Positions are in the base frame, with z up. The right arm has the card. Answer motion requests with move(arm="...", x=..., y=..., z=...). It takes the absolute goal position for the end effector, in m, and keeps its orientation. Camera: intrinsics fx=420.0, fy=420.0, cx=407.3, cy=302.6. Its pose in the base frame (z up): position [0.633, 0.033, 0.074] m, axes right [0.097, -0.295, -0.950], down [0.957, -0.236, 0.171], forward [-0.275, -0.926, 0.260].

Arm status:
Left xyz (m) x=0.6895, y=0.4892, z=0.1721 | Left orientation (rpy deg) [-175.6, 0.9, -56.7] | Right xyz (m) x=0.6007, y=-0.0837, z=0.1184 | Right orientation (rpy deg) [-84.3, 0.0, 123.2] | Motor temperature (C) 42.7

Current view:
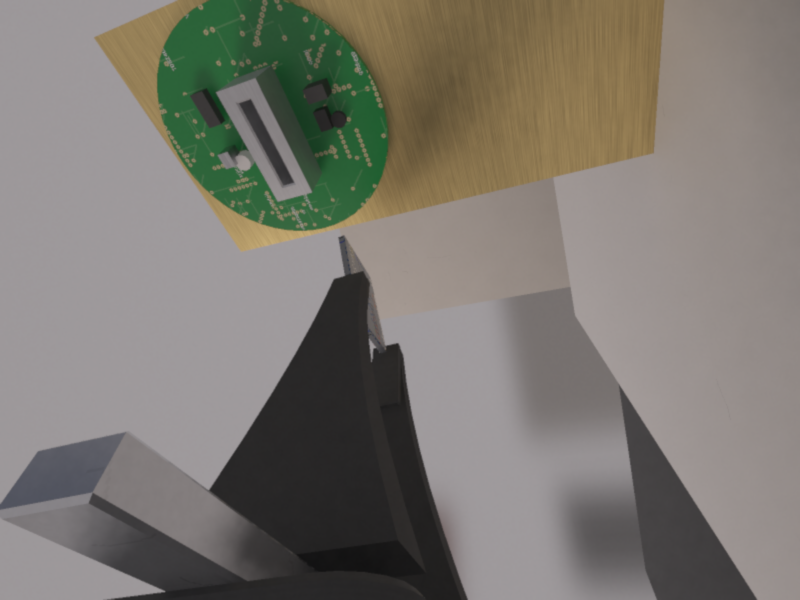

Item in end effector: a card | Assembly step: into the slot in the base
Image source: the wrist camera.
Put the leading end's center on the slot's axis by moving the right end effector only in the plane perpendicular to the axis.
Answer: move(arm="right", x=0.5780, y=-0.0489, z=0.1307)
